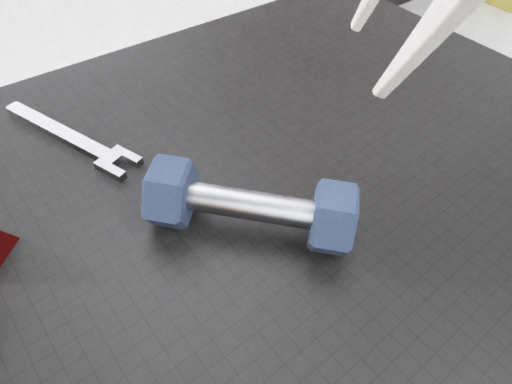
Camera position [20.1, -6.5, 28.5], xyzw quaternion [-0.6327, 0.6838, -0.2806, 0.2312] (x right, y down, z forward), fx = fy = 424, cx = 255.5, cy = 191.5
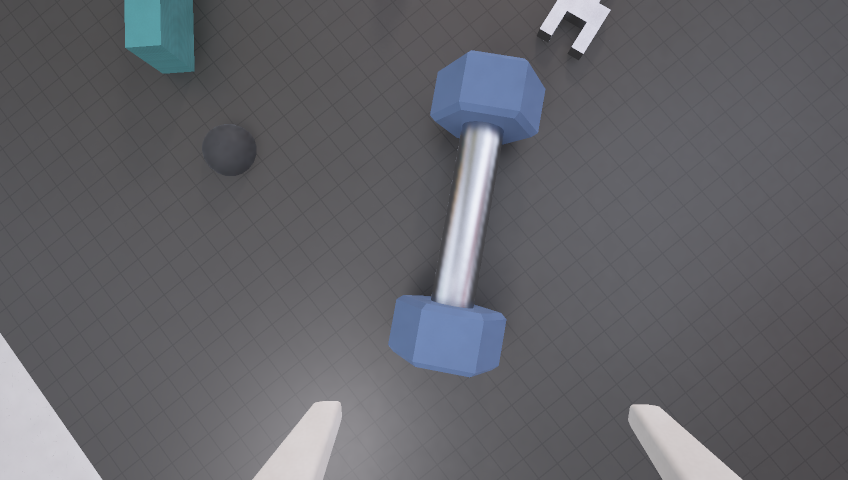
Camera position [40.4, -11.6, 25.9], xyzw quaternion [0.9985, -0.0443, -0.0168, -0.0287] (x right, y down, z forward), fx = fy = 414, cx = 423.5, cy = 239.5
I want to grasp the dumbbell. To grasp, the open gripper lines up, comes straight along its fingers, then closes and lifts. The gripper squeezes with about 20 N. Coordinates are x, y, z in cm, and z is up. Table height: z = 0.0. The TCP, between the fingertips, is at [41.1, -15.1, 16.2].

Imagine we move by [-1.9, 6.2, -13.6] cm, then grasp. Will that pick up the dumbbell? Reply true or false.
false
